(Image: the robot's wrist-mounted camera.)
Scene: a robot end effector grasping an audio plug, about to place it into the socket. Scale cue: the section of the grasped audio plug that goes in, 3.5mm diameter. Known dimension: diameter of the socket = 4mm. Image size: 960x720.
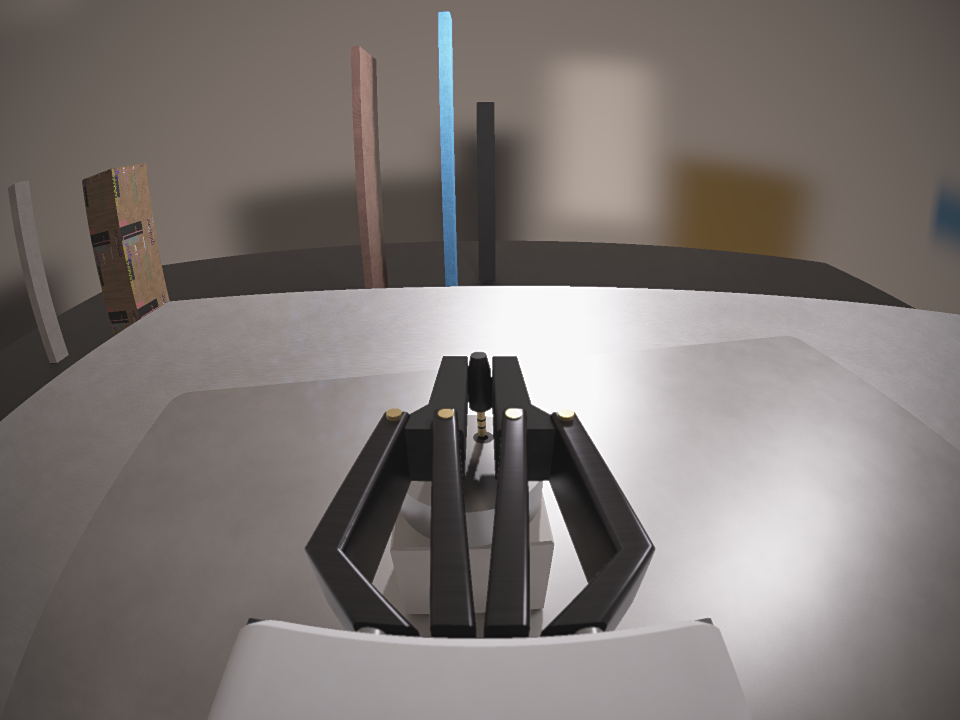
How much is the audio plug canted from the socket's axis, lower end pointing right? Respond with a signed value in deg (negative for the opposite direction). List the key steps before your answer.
Lower end at (482, 434)
30 mm back along its center line: (479, 369)
If it were straight, that would be at (481, 369)
The difference has a component of 2.1 px left
At about 2.7 px/mm, that's 2.1 / 2.7 = 0.8 mm
Its upper end leans asin(0.8 / 30) = 2° that way, so its lower end points right
=> 2
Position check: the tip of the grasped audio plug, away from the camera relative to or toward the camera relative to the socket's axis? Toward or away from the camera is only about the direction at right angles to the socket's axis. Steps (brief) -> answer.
Lower end at (482, 434), socket at (483, 437)
Gap along the axis ≈ 0.2 mm
Pushed straight in, it lands at (482, 435)
Its miss has a component of 2.1 px away from the camera
Scale that way ≈ 1.46 px/mm
Offset = 2.1 / 1.46 = 1.4 mm
=> Away
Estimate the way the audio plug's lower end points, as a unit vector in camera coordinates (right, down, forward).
[0.04, 0.89, 0.45]
